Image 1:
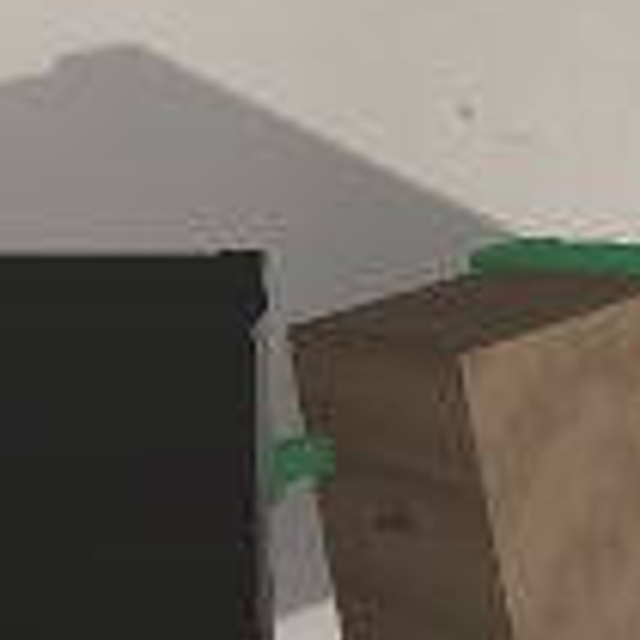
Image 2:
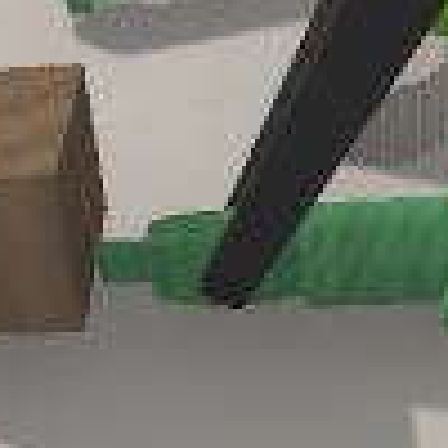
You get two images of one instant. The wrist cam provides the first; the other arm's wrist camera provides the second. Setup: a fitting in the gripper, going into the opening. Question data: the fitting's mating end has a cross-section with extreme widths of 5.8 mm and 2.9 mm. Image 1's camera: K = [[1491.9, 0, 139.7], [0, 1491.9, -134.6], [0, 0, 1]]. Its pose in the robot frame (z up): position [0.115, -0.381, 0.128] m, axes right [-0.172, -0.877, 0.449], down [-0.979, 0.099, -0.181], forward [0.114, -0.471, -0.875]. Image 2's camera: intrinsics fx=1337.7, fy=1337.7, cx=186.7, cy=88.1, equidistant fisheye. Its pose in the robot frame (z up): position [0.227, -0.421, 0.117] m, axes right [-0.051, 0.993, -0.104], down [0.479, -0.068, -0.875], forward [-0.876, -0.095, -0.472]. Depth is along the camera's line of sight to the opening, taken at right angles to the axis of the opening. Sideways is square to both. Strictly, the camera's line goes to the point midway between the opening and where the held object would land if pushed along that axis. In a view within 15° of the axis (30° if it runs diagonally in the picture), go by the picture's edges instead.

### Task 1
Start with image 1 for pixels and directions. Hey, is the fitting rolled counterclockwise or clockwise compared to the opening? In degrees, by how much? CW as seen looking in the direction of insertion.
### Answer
Unclear from this view: somewhere between 3° counterclockwise and 43° counterclockwise. I'd look again from closer, or from another side.
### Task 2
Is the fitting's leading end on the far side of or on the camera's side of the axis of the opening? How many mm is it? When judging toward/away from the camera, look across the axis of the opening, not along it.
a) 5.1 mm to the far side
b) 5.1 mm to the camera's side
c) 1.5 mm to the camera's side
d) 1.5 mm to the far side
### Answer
a
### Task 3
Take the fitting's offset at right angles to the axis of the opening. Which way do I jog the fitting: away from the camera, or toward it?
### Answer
toward
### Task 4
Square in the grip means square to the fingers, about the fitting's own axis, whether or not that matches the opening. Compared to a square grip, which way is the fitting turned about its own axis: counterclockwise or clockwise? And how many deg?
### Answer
Unclear from this view: somewhere between 6° counterclockwise and 47° counterclockwise. I'd look again from closer, or from another side.
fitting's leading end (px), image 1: (314, 452)
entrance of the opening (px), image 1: (385, 512)
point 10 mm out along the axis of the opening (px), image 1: (288, 549)
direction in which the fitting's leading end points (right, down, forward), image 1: [0.88, -0.06, 0.47]
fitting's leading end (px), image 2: (100, 262)
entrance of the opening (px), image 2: (84, 204)
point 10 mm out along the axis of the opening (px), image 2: (155, 200)
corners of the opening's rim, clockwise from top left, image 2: (83, 180), (89, 216), (86, 229), (80, 192)
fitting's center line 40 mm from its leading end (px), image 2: (386, 251)
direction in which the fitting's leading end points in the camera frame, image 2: [-0.99, 0.05, 0.13]
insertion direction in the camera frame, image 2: [-0.99, 0.07, 0.09]
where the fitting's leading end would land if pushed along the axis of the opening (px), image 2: (88, 263)
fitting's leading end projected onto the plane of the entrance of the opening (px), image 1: (330, 446)
